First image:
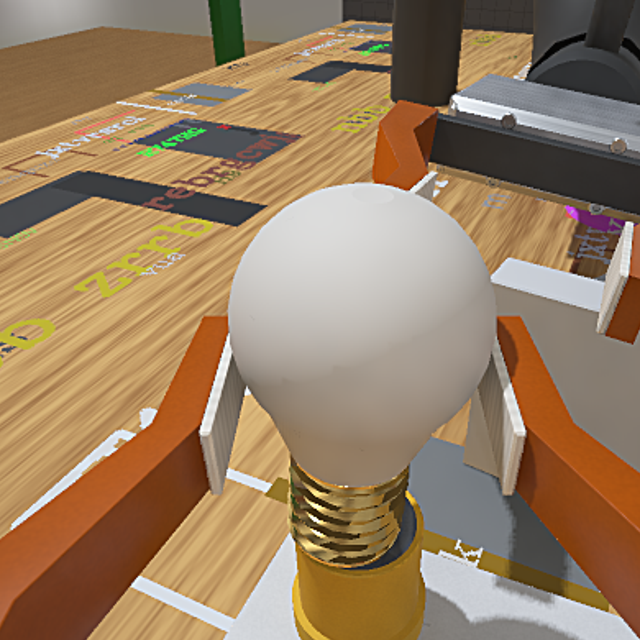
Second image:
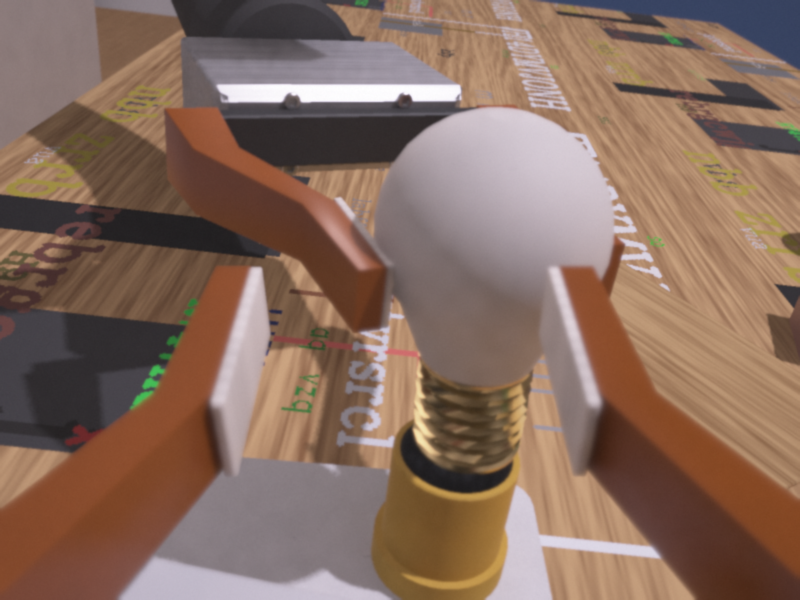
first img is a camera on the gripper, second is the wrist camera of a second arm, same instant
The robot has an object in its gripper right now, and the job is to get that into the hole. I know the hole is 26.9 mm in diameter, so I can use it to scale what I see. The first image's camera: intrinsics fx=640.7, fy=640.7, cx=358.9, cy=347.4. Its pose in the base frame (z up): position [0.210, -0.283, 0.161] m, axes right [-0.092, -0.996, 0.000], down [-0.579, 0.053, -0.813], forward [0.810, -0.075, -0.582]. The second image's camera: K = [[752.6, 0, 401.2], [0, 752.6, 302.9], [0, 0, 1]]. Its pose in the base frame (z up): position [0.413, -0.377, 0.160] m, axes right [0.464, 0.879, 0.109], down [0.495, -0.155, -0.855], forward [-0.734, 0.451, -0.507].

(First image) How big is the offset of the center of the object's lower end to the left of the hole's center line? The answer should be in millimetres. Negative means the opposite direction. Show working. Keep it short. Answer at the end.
Lower end at [344, 522], hole at [358, 520]
Gap along the axis ≈ 1.8 mm
Pushed straight in, it lands at [344, 527]
Its miss has a component of 14.4 px to the left
Scale that way ≈ 4.34 px/mm
Offset = 14.4 / 4.34 = 3.3 mm
Answer: 3.3
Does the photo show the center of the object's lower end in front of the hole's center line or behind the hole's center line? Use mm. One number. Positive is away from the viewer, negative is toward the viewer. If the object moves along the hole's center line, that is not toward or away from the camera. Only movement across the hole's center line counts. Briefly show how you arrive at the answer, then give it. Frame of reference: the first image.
The first image: lower end at [344, 522], hole at [358, 520]
The second image: lower end at [466, 438], hole at [456, 452]
Let g be the gap along the axis, d the offset away from the first image's camera, and s the offset to the right in the first image
s ≈ -3.3 mm
In the first image it looks -0.4 mm out along the axis: 0.63 g + 0.77 d + 0.01 s = -0.4
In the second image it looks 3.6 mm out along the axis: 0.76 g - 0.54 d - 0.37 s = 3.6
Solving: g = 1.8 mm, d = -1.9 mm
Answer: -1.9
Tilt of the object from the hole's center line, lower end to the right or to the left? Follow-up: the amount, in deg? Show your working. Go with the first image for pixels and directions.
Lower end at [344, 522]
50 mm back along its center line: [360, 342]
If it were straight, that would be at [340, 342]
The difference has a component of 19.3 px to the right
At about 5.49 px/mm, that's 19.3 / 5.49 = 3.5 mm
Its back end leans asin(3.5 / 50) = 4° that way, so its lower end points to the left
Answer: Left, 4°
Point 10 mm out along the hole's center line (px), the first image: [358, 491]
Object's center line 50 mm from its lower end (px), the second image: [488, 252]
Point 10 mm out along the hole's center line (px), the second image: [463, 418]
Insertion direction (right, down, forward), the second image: [-0.11, 0.85, 0.51]
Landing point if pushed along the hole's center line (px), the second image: [465, 444]
